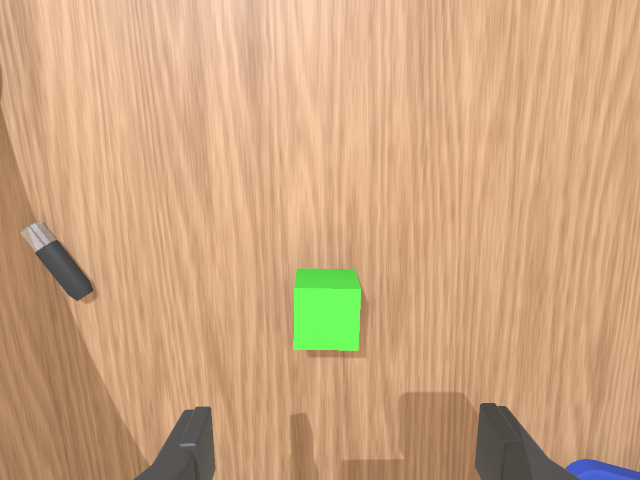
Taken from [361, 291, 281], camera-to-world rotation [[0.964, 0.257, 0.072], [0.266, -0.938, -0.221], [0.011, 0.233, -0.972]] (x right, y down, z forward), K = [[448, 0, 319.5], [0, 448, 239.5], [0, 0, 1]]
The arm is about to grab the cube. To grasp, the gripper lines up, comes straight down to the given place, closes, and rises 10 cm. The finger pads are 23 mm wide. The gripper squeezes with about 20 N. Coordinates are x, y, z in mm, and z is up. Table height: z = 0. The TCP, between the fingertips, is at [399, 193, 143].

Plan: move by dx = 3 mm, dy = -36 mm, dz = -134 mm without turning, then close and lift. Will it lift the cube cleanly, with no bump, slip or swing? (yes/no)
no

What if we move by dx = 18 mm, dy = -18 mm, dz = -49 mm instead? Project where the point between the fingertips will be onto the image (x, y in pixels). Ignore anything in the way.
[365, 410]

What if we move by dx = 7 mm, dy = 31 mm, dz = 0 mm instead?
[391, 364]
